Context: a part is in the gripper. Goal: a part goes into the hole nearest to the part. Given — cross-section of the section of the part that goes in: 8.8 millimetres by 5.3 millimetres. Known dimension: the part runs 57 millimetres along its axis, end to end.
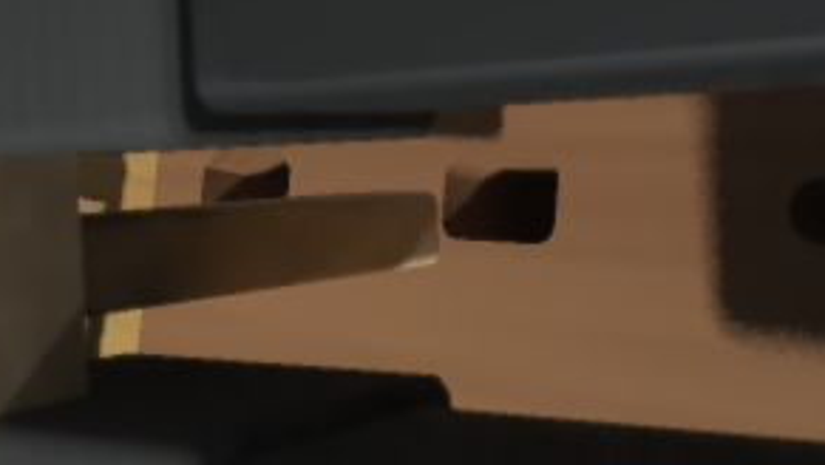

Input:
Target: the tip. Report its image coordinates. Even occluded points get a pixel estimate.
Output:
(385,227)
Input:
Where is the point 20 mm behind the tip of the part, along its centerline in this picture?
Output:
(221,246)
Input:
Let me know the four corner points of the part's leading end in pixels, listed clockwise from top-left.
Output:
(332,192), (437,190), (441,264), (336,262)
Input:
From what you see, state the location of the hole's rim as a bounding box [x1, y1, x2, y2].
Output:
[439, 157, 560, 245]
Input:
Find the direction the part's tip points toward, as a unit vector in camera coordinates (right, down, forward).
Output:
[0.69, -0.02, 0.73]
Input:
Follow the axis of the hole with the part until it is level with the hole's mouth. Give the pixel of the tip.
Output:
(470,242)
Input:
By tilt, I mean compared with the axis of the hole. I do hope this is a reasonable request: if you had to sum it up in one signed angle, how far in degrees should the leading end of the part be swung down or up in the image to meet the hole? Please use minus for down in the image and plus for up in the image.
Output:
-8°
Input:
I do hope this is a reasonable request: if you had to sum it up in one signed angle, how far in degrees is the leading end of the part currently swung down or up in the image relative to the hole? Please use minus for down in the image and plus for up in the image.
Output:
+8°
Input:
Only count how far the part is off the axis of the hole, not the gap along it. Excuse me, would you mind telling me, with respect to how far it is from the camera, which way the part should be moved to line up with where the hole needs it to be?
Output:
Nearer the camera
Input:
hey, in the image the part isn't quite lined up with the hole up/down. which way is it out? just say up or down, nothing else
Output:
down
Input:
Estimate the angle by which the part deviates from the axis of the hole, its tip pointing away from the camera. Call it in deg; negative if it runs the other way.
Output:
8
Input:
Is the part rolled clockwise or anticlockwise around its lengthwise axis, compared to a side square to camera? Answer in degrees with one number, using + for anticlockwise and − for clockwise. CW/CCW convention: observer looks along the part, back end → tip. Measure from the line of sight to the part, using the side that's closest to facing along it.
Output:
-6
